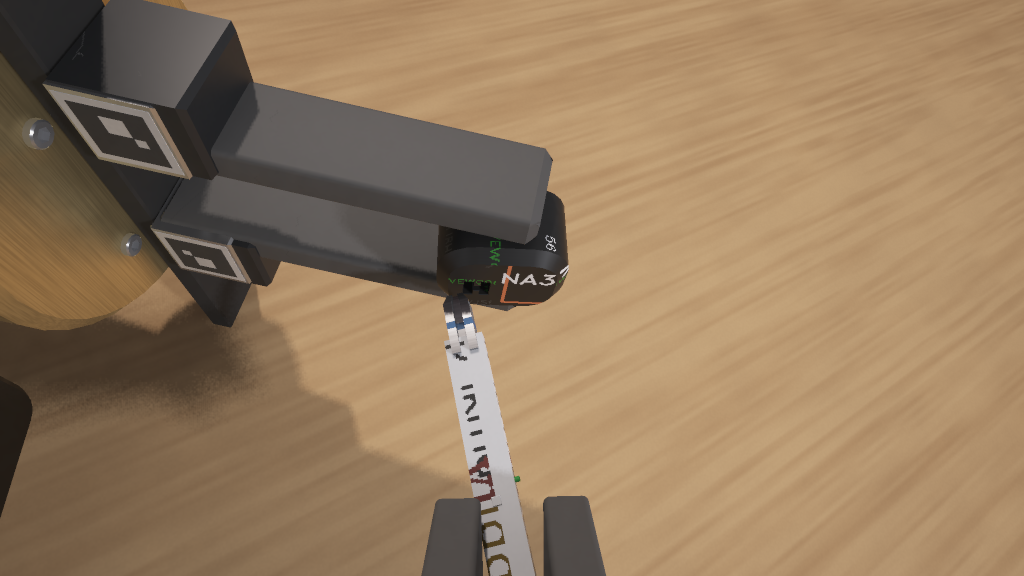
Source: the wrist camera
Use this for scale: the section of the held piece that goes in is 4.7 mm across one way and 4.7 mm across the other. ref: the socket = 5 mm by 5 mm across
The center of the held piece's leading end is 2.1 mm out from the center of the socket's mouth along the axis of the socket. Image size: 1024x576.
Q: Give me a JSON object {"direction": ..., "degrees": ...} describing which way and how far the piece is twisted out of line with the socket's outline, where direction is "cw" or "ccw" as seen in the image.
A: {"direction": "ccw", "degrees": 13}
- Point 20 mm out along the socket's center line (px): [475, 389]
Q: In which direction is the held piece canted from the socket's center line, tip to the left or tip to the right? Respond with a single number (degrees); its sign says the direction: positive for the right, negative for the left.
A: -12
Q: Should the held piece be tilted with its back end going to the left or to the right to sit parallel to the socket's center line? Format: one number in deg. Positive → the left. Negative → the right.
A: 12
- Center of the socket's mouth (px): [476, 288]
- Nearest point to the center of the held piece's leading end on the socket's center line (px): [476, 298]
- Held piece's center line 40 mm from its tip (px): [501, 518]
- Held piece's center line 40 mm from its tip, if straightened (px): [449, 523]
